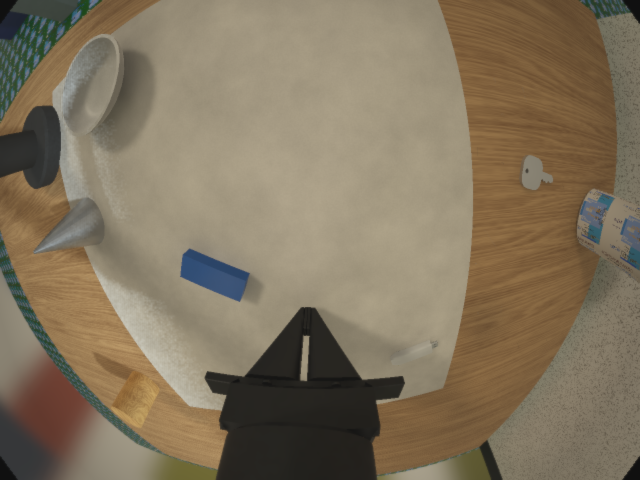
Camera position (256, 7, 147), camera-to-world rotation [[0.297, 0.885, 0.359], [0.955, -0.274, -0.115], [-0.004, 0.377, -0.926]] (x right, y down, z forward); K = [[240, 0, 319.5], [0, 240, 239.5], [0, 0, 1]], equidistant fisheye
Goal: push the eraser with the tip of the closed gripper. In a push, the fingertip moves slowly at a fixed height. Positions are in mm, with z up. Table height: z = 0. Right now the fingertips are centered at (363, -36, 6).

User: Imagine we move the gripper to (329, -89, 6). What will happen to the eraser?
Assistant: It slides, and turns clockwise by about 15° (seen from above).

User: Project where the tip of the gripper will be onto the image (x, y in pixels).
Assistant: (227, 289)

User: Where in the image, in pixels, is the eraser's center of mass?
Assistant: (213, 275)

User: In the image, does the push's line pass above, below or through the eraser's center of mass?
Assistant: Below it
